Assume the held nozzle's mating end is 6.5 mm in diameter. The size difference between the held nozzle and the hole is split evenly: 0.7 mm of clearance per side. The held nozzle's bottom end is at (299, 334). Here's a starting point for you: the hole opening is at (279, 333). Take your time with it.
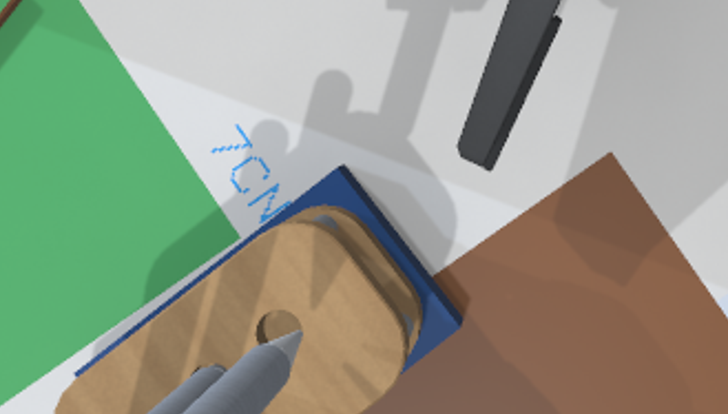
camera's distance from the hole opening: 19.8 cm
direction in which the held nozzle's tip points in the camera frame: [0.01, 0.03, 1.00]
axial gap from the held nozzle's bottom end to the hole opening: 6.1 mm
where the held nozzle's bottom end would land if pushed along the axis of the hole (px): (307, 325)
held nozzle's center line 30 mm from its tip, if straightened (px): (249, 386)
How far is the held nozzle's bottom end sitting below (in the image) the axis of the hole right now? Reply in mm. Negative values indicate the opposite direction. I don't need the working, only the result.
-1.3
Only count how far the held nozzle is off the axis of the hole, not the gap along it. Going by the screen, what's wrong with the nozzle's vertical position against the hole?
It's high
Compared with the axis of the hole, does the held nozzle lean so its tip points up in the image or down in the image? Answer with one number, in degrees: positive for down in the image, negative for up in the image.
0
